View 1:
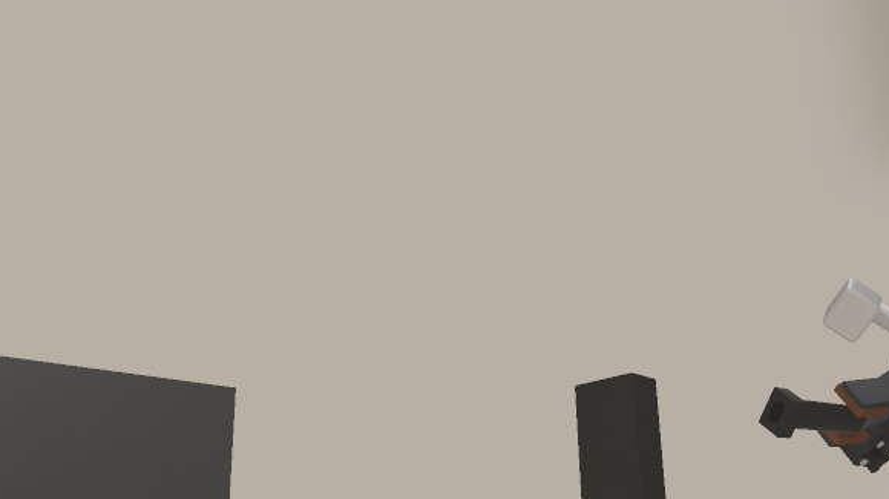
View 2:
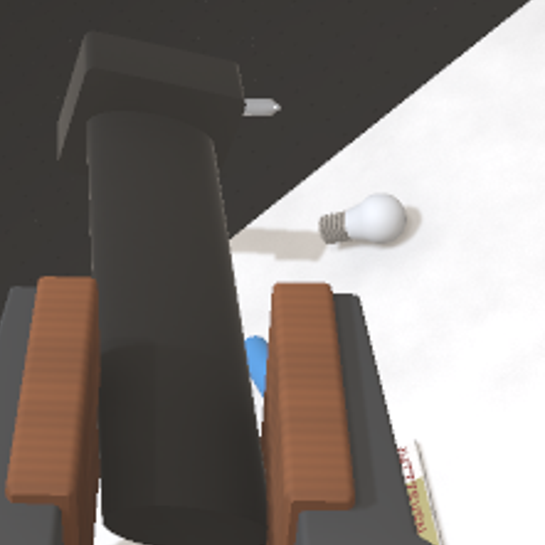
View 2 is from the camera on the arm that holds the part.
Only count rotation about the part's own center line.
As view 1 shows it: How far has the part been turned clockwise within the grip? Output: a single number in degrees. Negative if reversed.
-16.2

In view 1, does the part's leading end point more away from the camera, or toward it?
Toward
